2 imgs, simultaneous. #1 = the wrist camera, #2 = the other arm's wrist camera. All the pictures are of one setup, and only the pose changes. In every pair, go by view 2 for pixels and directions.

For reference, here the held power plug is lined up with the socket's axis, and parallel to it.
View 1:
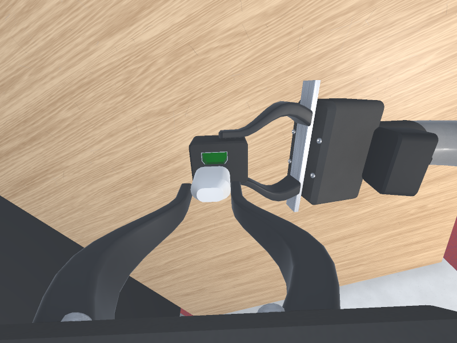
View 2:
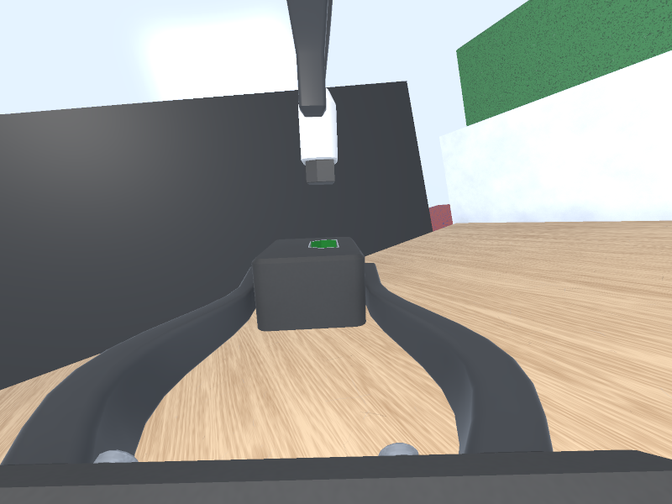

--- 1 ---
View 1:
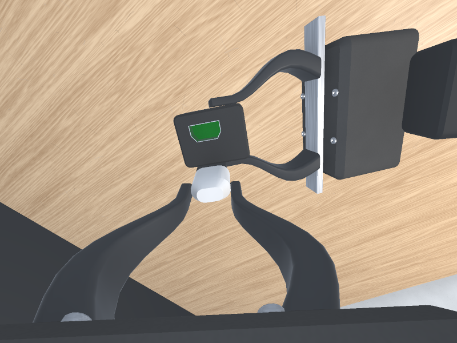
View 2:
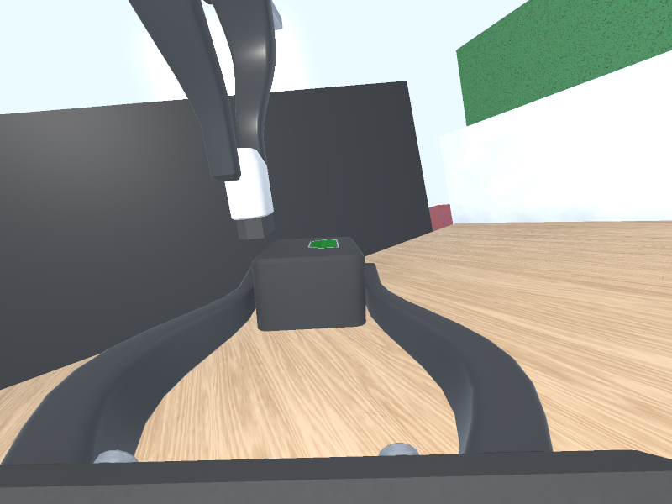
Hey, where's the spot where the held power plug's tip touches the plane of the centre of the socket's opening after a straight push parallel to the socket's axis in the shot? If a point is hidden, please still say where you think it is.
[258, 246]

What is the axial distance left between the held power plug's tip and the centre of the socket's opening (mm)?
5 mm

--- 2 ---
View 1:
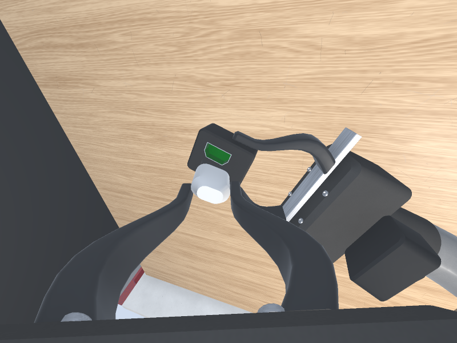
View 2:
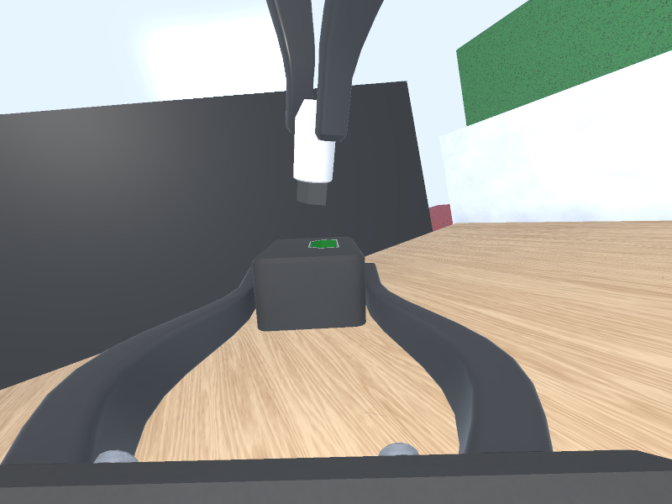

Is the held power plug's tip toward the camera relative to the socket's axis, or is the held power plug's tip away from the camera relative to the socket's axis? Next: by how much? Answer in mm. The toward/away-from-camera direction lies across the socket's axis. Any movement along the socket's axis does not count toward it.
Toward, 5 mm

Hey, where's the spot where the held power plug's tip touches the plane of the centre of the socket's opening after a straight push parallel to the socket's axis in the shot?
[314, 246]

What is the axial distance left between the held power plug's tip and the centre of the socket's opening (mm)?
20 mm

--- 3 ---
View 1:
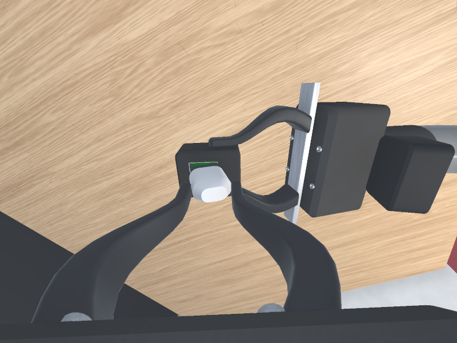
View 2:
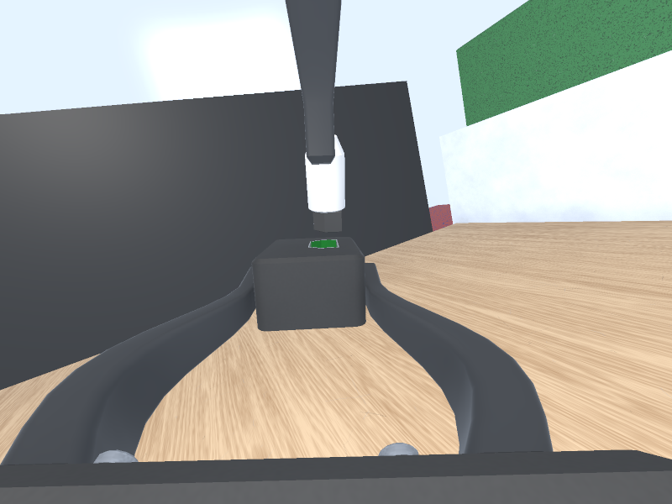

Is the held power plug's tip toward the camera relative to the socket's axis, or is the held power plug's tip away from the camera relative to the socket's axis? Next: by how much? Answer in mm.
Toward, 2 mm

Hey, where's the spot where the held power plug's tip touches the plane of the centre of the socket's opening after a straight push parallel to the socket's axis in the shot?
[328, 244]

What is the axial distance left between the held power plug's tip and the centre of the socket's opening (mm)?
9 mm

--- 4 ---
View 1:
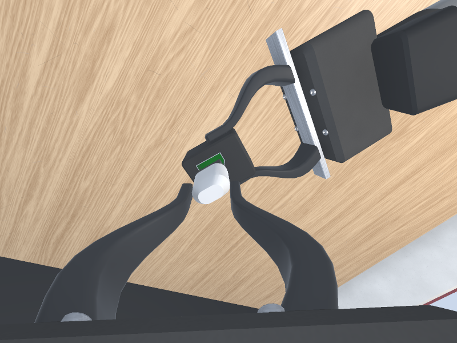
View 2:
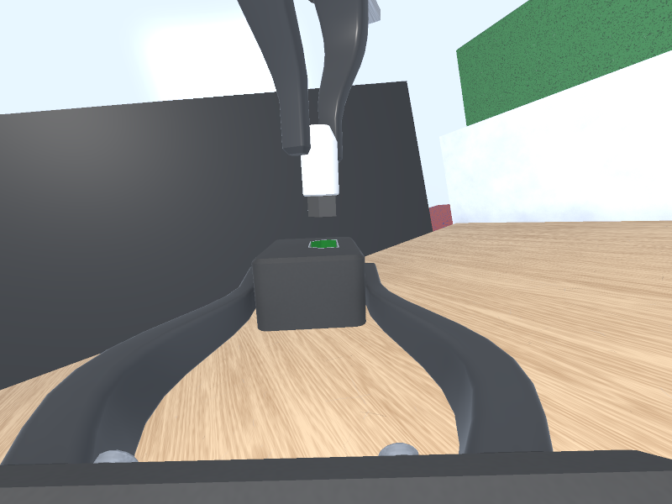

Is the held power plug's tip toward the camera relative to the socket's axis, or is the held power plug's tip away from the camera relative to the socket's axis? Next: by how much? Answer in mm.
0 mm

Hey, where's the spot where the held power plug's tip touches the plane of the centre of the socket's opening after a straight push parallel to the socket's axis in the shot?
[323, 243]

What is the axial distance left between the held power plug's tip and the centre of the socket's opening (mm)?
12 mm

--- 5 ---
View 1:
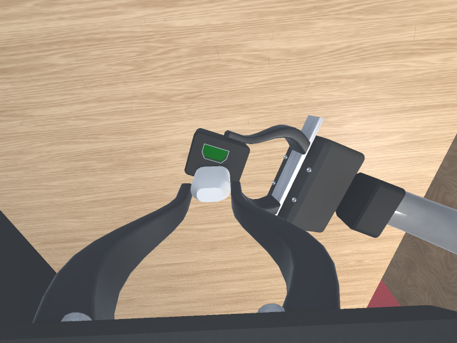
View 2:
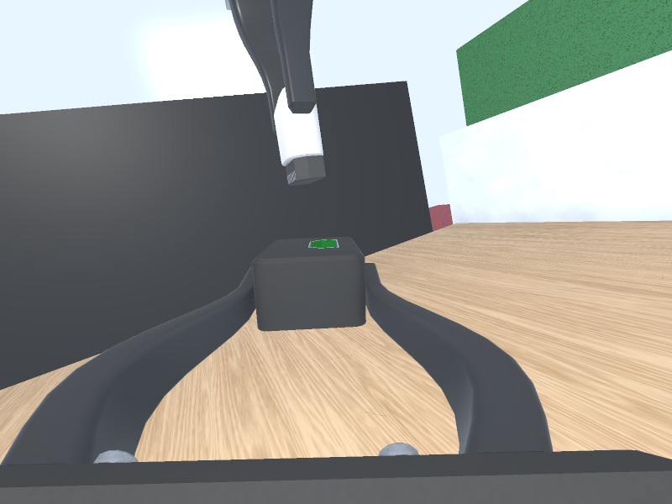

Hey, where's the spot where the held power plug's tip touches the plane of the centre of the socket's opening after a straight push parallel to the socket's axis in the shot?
[308, 244]

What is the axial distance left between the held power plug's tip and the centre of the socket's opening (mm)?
26 mm
